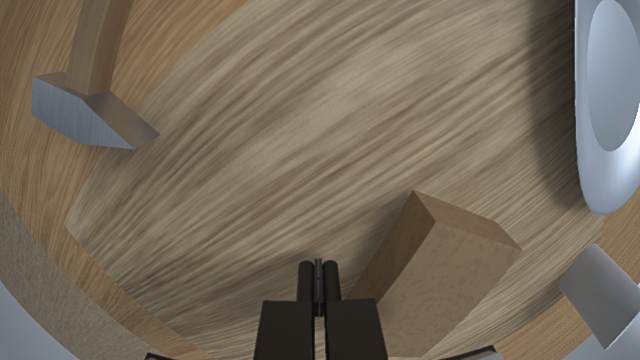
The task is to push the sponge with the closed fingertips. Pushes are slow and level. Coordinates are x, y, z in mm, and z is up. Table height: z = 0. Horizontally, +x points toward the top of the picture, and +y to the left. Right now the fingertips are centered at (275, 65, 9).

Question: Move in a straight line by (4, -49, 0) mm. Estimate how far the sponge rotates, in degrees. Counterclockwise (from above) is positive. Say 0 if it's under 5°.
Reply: -24

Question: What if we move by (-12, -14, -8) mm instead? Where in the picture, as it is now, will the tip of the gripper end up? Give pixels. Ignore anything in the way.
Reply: (344, 271)

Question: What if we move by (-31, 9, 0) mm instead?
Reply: (302, 306)

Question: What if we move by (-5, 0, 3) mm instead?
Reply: (318, 277)
